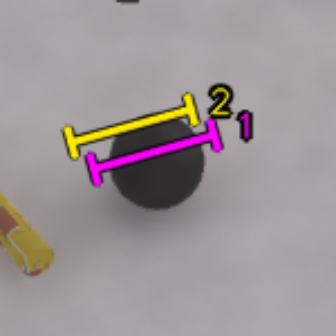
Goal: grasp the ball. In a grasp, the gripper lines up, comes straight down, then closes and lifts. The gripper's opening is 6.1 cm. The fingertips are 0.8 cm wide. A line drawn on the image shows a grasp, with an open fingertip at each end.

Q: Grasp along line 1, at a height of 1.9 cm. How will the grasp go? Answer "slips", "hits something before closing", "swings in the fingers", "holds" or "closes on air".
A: holds
